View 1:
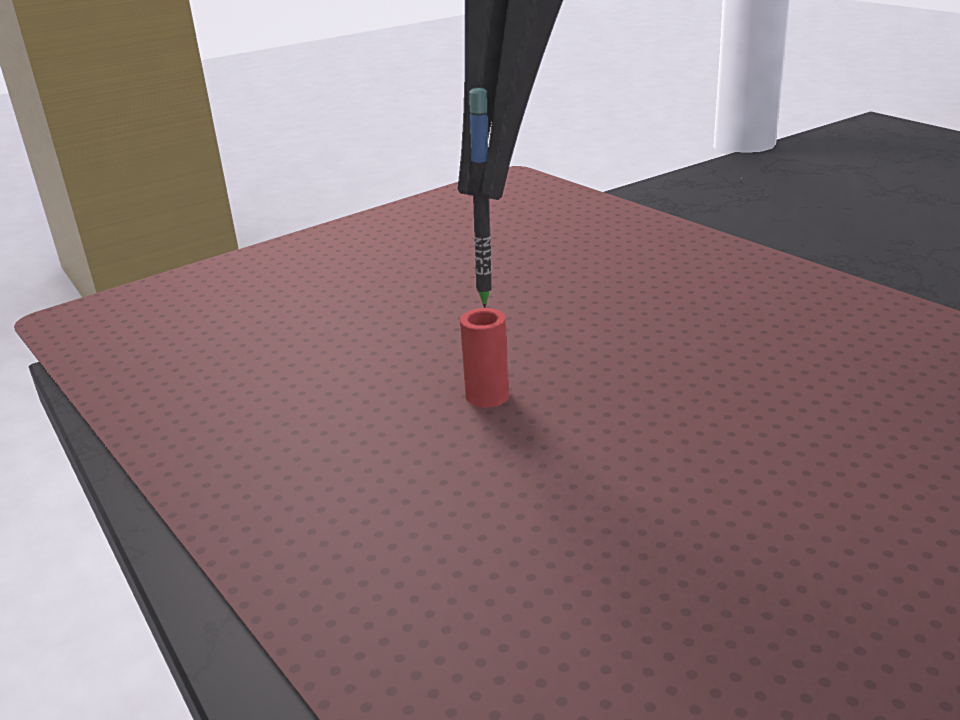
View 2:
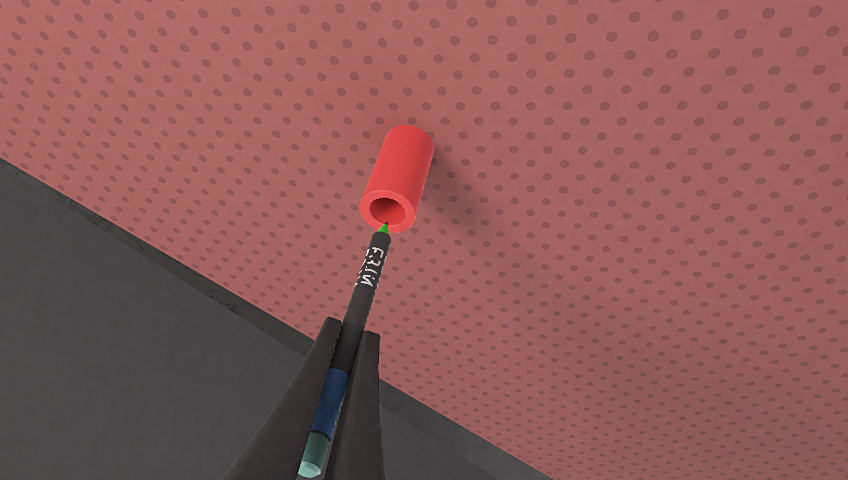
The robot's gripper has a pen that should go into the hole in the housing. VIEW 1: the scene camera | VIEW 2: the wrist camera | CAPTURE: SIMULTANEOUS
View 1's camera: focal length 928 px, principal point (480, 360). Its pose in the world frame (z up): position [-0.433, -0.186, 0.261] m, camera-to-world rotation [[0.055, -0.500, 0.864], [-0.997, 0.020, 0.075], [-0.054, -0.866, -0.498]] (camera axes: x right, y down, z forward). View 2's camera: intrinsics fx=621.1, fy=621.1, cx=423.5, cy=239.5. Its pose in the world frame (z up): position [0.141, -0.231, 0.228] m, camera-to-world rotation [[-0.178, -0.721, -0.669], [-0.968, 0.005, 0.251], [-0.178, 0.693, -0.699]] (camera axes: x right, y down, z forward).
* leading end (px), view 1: (484, 307)
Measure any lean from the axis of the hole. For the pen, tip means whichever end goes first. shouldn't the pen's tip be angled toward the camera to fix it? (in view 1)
no
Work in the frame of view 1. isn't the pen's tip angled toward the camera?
yes
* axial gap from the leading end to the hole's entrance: 5.9 mm
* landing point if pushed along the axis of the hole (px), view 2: (390, 212)
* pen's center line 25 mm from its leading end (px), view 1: (483, 261)
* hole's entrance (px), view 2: (387, 212)
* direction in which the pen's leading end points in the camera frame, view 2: [0.16, -0.66, 0.73]
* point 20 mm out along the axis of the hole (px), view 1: (480, 282)
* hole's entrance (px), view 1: (482, 318)
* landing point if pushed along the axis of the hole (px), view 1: (485, 318)
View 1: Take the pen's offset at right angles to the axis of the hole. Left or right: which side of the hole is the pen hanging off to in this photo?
right
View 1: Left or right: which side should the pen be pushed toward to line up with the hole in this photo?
left
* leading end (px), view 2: (386, 222)
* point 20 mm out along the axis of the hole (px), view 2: (375, 246)
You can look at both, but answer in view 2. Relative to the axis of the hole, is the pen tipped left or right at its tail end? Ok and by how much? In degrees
0°
